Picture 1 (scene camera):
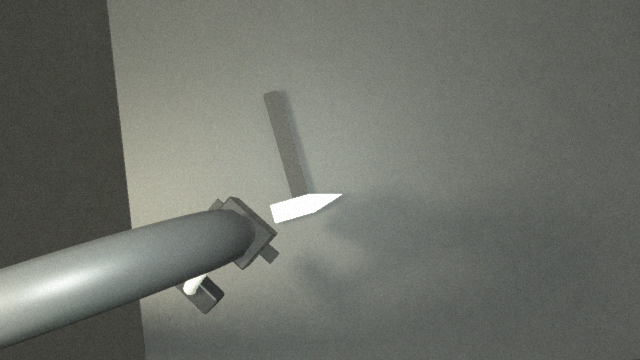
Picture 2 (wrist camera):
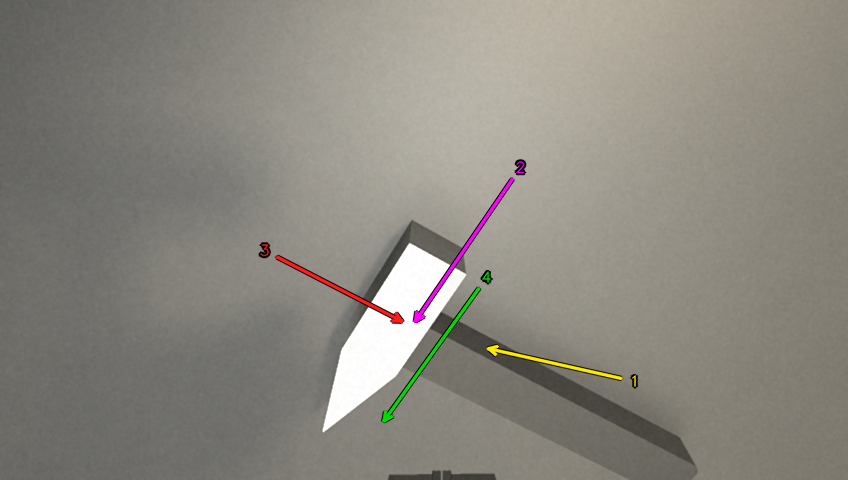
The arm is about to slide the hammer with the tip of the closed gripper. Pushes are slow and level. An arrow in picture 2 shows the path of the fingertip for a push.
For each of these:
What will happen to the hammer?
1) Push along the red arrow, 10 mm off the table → It slides along with almost no turn.
